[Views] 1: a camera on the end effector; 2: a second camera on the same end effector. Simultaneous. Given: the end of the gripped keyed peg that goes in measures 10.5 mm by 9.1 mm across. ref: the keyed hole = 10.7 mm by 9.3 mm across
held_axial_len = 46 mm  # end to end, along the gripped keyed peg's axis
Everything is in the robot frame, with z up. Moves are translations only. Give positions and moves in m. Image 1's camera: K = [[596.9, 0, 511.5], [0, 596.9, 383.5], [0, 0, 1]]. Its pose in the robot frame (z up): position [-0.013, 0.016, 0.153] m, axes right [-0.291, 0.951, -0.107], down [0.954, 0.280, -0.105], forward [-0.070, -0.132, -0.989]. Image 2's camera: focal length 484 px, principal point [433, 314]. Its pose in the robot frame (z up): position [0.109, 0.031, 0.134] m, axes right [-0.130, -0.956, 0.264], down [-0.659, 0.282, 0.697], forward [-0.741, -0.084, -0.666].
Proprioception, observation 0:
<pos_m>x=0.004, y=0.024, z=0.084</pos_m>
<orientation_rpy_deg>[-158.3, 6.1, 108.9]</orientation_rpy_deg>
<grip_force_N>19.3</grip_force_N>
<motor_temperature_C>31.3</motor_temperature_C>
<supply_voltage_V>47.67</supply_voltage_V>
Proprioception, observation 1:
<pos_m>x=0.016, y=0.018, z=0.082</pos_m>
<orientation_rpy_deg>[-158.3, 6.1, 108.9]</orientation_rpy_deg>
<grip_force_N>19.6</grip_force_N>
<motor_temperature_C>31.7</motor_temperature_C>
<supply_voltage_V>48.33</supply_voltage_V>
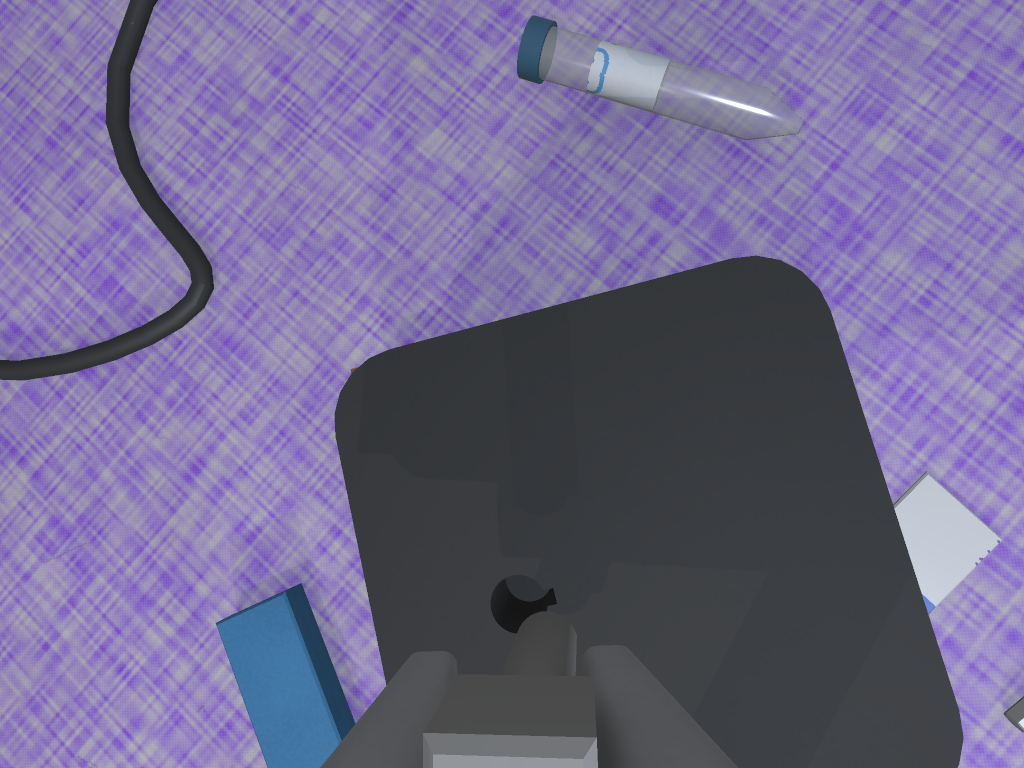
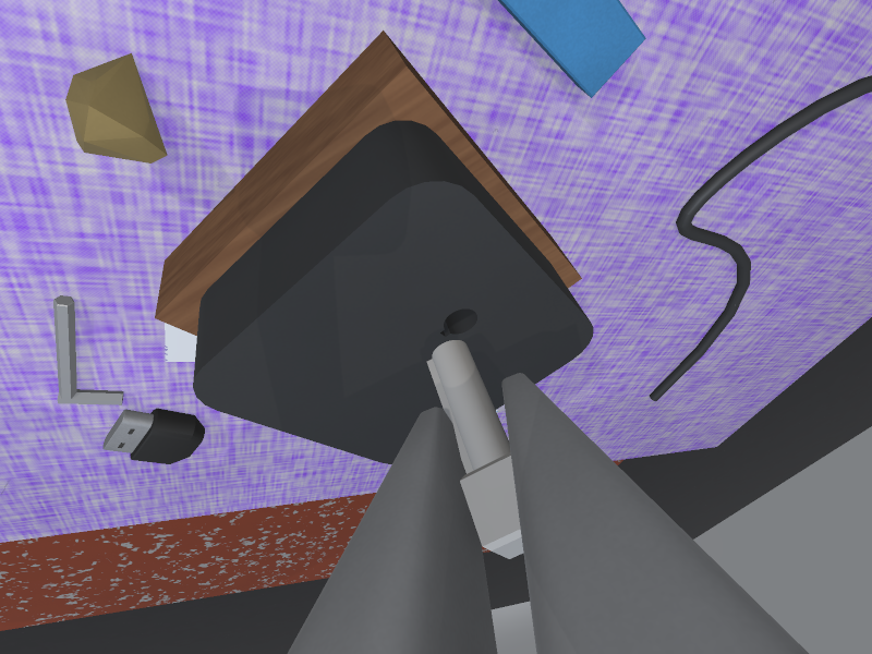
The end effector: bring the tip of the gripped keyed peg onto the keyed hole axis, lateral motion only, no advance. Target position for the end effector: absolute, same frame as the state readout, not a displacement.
x=0.015, y=0.012, z=0.082
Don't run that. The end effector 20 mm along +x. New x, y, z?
x=0.036, y=0.018, z=0.082
